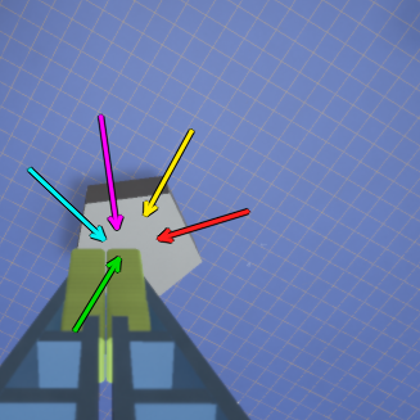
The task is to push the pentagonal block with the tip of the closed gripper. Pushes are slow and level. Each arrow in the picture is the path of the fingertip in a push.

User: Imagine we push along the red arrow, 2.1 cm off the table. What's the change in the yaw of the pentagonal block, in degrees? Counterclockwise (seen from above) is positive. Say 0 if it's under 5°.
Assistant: 0
